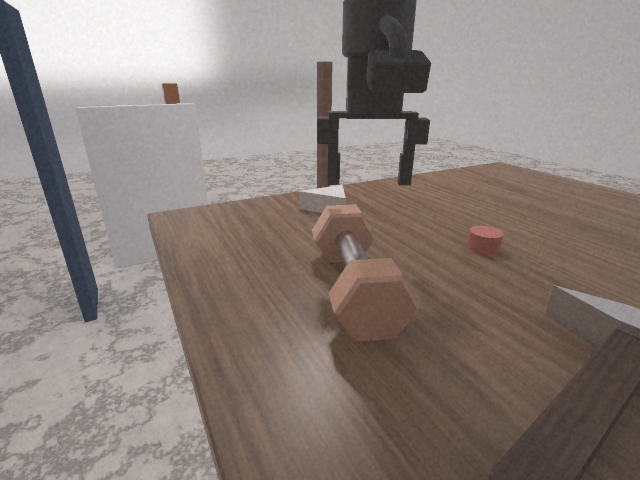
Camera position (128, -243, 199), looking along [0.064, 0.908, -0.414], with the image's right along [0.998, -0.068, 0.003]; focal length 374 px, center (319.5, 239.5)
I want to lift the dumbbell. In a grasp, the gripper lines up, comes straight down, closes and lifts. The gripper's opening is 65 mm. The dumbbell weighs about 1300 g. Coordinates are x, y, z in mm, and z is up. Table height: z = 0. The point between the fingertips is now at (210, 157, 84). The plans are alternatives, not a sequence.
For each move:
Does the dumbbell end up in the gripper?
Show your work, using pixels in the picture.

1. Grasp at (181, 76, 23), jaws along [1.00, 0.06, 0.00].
Open fingertips: (317, 269) and (383, 266)
Their height above the table: 23 mm
Way in: clear.
The fingers overlap it by 19 mm from their tips.
Width at the pads: 23 mm
Once gripped, the pads press on it head-on.
Weight: about 1300 g
Center of mass: (355, 261), 0 mm horizontally from the middle of where it's gripped
The pads can hold that.
Answer: Yes.

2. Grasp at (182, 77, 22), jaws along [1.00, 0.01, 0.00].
Open fingertips: (319, 269) and (384, 267)
Their height above the table: 22 mm
Way in: clear.
The fingers overlap it by 20 mm from their tips.
Width at the pads: 24 mm
Once gripped, the pads press on it head-on.
Weight: about 1300 g
Center of mass: (355, 261), 0 mm horizontally from the middle of where it's gripped
The pads can hold that.
Answer: Yes.
